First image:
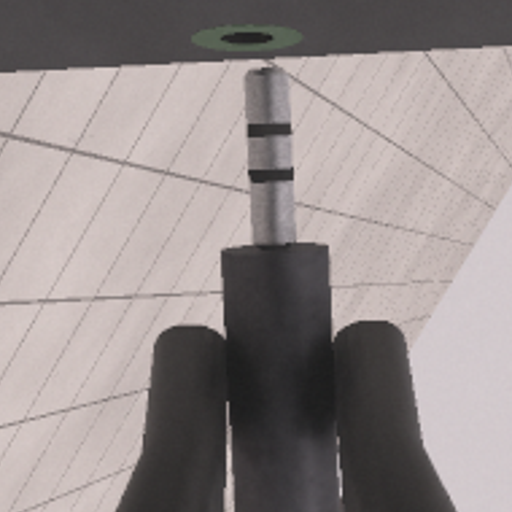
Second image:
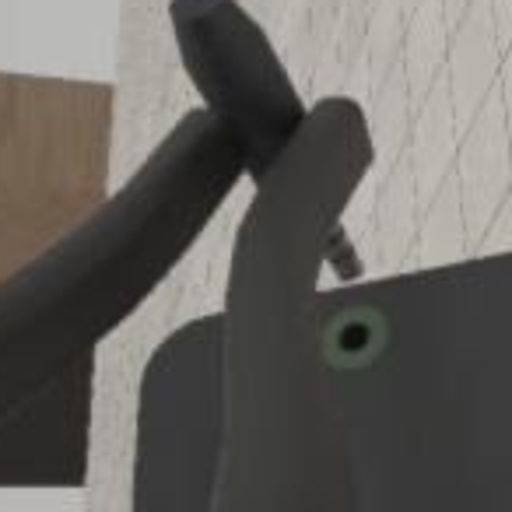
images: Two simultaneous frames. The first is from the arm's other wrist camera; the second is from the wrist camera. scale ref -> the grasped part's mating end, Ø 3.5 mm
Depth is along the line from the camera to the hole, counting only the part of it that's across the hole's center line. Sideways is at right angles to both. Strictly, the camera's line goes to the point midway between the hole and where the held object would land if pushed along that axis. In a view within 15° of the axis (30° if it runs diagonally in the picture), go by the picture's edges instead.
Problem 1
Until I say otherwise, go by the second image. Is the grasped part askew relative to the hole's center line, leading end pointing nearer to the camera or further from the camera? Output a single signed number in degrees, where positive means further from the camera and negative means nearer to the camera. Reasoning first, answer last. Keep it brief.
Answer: Leading end at (351, 273)
30 mm back along its center line: (257, 107)
If it were straight, that would be at (252, 152)
The difference has a component of 37.7 px further from the camera
At about 7.38 px/mm, that's 37.7 / 7.38 = 5.1 mm
Its tail end leans asin(5.1 / 30) = 10° that way, so its leading end points nearer to the camera
Final answer: -10
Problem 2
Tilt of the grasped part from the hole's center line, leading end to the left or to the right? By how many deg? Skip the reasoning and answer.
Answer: 7 degrees left
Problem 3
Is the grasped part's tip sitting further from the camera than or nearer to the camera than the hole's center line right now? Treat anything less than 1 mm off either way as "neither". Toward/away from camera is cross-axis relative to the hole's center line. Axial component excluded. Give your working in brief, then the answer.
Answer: The second image: leading end at (351, 273), hole at (354, 337)
The first image: leading end at (266, 67), hole at (247, 37)
Let g be the gap along the axis, d the offset away from the second image's camera, and s the offset to the right in the second image
s ≈ 4.4 mm
In the second image it looks 6.3 mm out along the axis: 0.53 g + 0.85 d - 0.02 s = 6.3
In the first image it looks 2.3 mm out along the axis: 0.97 g + 0.17 d + 0.15 s = 2.3
Solving: g = 0.4 mm, d = 7.3 mm
Final answer: further
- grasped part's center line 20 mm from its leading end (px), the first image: (278, 323)
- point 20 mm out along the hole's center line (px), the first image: (253, 314)
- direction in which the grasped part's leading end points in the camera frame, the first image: [-0.04, -0.98, -0.17]
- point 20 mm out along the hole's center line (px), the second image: (289, 265)
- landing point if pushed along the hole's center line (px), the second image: (352, 274)
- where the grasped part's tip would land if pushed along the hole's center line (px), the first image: (265, 62)
